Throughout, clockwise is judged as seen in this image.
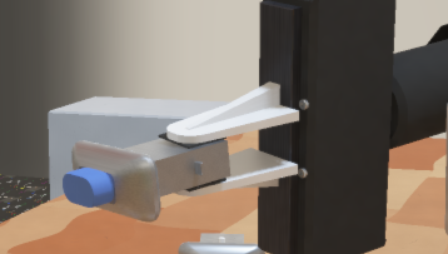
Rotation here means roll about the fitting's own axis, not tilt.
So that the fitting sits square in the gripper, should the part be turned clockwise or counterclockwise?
Clockwise
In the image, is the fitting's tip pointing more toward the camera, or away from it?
Toward
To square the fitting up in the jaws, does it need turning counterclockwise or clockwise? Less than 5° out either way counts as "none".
Clockwise
